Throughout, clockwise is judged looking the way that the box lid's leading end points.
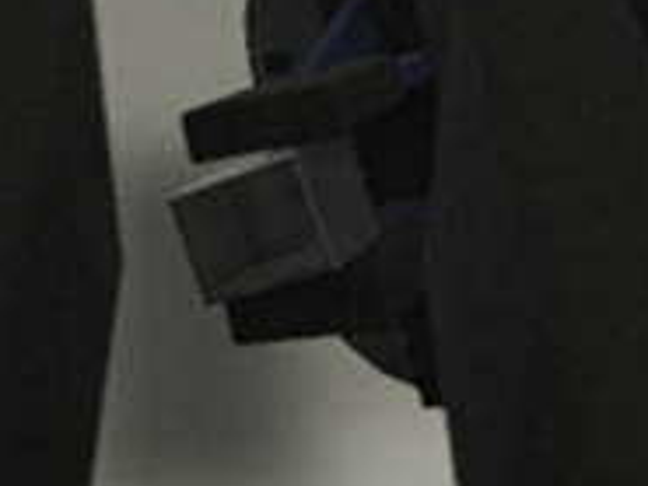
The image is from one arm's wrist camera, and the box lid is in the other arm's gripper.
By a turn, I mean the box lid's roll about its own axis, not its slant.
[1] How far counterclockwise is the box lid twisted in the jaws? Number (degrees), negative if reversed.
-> -8
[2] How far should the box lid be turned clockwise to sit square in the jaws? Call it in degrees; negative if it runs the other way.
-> -8
